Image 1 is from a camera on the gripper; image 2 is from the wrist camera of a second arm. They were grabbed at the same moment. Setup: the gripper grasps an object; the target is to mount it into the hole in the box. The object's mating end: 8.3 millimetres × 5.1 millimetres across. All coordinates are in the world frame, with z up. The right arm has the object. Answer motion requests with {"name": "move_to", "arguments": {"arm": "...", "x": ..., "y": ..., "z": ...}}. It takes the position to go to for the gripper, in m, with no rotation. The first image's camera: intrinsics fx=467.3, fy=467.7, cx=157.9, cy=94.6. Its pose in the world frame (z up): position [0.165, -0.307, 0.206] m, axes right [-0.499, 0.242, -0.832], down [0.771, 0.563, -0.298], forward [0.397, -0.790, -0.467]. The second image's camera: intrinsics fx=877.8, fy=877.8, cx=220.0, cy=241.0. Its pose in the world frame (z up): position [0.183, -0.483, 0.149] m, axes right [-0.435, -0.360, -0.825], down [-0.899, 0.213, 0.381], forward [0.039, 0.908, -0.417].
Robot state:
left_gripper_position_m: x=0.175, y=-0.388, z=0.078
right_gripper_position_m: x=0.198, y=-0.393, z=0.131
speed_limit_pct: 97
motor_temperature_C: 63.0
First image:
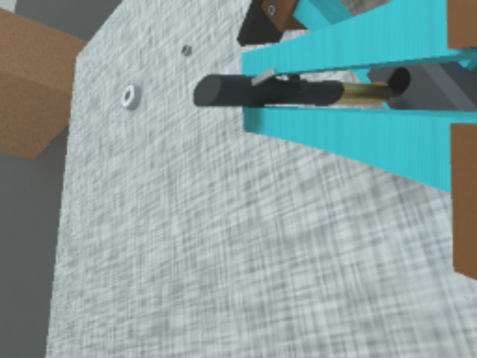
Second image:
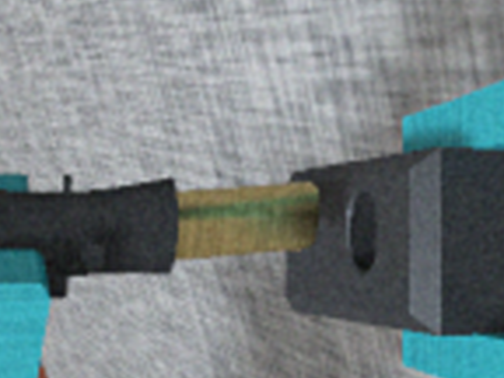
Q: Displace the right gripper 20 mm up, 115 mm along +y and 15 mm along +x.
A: {"name": "move_to", "arguments": {"arm": "right", "x": 0.213, "y": -0.278, "z": 0.151}}
